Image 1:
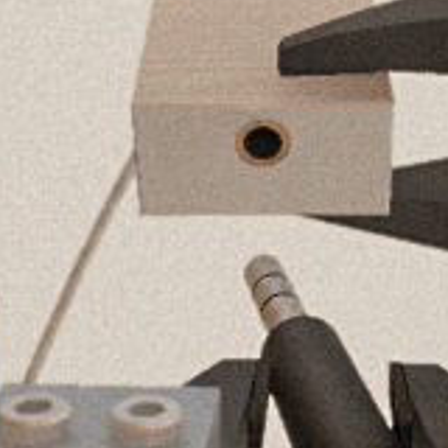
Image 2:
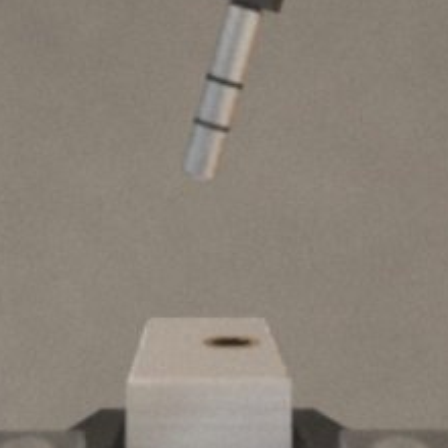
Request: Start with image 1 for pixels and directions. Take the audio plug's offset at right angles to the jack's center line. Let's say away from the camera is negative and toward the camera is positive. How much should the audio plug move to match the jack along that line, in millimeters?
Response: +6.2 mm
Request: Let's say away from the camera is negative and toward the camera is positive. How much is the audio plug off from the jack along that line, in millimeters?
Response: -6.2 mm
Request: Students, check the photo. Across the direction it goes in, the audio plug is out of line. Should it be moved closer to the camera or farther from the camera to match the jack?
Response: Closer
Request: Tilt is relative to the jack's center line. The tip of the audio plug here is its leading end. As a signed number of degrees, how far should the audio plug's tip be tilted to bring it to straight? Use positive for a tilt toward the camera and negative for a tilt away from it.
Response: +16°
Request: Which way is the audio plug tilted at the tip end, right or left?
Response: Left
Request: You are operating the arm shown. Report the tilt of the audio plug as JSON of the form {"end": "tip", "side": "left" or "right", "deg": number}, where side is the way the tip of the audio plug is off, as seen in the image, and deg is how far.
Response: {"end": "tip", "side": "left", "deg": 10}
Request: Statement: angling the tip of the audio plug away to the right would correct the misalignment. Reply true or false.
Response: true
